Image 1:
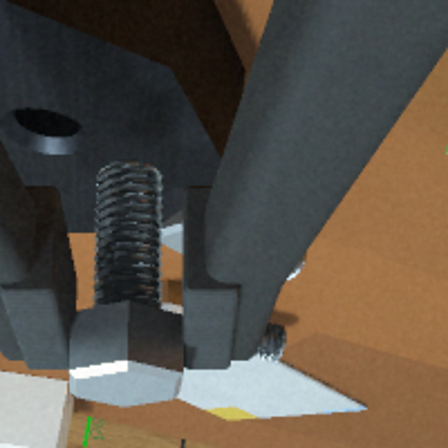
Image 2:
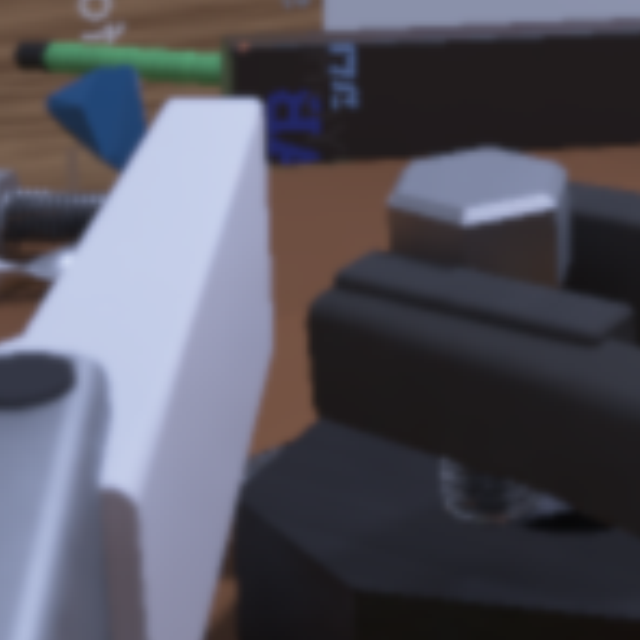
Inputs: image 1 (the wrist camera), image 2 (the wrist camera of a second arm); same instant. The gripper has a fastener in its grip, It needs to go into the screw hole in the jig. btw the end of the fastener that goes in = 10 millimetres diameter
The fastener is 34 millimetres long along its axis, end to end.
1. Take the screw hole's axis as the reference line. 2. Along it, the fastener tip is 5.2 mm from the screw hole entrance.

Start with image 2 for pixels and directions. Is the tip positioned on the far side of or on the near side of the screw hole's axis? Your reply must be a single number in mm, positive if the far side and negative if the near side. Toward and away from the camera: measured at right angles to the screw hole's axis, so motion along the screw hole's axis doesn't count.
-12
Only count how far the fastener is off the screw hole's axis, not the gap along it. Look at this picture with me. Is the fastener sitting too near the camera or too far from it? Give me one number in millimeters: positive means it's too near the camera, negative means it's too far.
+12 mm
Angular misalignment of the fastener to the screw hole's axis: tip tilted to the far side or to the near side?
far side
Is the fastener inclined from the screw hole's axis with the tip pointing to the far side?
yes
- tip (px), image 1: (129, 175)
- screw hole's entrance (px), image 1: (45, 132)
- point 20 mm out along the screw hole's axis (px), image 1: (19, 251)
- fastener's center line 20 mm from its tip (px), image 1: (127, 296)
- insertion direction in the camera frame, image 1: [0.15, -0.93, 0.33]
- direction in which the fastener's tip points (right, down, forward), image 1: [0.00, -0.92, 0.39]
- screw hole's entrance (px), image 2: (571, 509)
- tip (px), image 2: (493, 501)
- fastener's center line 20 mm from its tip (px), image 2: (484, 316)
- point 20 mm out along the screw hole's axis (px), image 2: (571, 323)
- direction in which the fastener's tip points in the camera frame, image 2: [0.04, 0.93, 0.37]
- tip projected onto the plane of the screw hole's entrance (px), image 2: (494, 551)
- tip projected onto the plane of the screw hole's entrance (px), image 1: (135, 144)
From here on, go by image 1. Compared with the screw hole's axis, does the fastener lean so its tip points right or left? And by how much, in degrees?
8 degrees left
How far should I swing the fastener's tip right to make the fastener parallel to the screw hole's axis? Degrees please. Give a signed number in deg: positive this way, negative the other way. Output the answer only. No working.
8
